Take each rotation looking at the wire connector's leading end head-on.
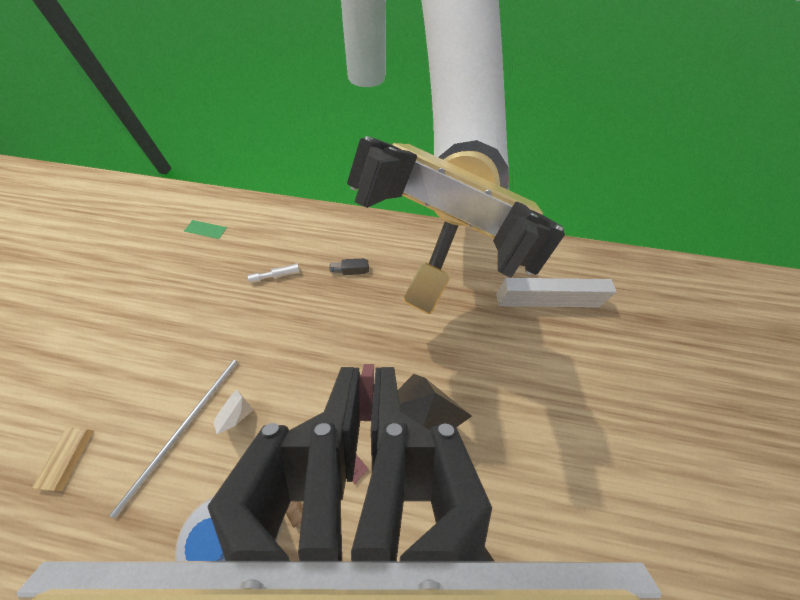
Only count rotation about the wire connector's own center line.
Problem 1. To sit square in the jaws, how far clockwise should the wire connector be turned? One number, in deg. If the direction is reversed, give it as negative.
1
